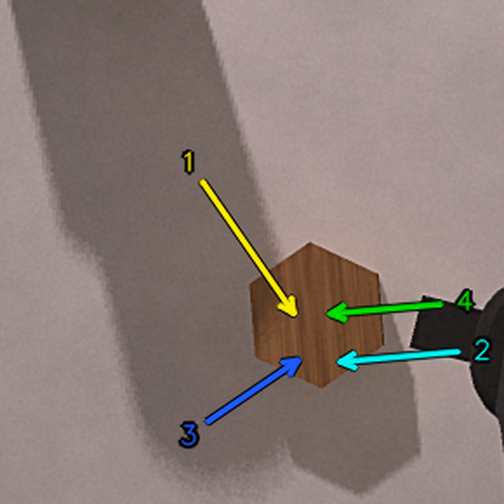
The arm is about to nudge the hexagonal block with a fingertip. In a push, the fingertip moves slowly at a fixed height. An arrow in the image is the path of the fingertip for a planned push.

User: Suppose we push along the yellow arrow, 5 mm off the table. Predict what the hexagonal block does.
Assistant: It slides, and turns counterclockwise by about 15° (seen from above).
